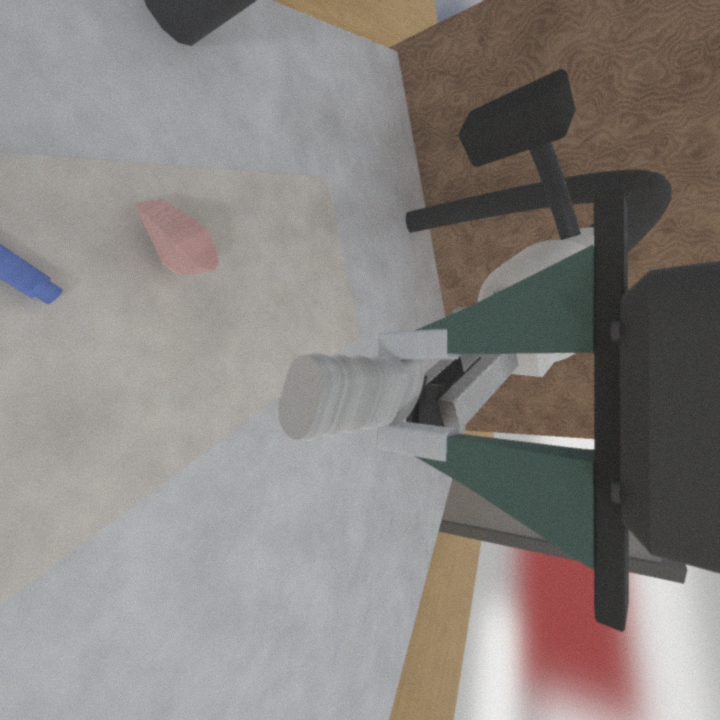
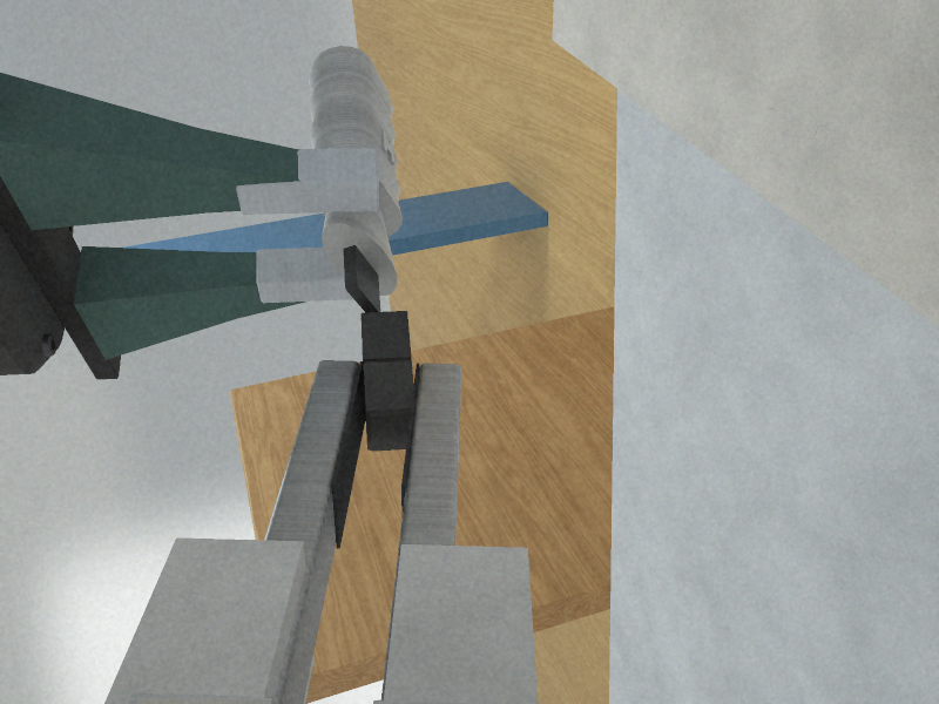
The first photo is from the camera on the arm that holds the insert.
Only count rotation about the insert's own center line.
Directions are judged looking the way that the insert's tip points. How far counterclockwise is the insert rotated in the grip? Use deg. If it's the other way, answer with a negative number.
-23
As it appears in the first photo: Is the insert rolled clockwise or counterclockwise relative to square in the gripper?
clockwise
